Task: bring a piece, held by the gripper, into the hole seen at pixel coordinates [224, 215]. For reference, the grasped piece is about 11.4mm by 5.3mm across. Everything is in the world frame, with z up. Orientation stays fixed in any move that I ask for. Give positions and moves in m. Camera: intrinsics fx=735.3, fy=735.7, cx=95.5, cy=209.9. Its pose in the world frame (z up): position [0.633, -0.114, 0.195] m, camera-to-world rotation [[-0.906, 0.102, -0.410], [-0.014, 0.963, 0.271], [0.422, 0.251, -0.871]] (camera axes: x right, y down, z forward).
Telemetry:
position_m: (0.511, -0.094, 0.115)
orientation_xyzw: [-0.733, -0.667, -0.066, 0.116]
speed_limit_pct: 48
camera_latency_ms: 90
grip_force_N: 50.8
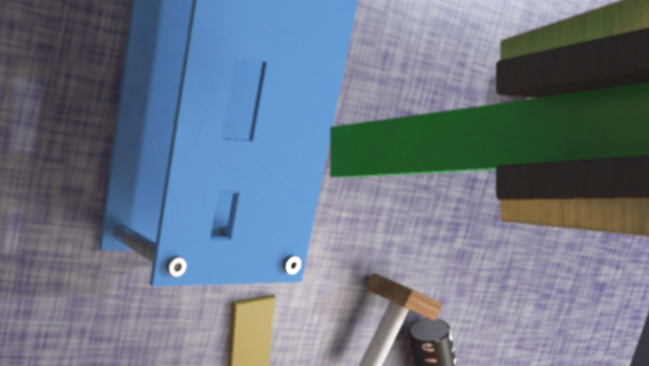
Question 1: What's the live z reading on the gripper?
0.115 m
